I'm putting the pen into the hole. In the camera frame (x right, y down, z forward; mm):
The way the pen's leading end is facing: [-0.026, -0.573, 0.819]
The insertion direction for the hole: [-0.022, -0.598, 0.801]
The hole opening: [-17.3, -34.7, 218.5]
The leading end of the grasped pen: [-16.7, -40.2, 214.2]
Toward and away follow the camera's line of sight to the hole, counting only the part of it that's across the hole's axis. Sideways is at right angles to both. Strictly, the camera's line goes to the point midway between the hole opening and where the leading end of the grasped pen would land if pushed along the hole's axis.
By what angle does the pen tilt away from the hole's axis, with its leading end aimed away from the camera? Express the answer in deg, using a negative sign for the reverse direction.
1.7
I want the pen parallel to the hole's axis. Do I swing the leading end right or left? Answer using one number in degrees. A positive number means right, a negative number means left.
0.0
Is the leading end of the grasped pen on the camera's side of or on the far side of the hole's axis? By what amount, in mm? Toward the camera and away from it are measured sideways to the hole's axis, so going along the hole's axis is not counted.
7.0 mm to the camera's side
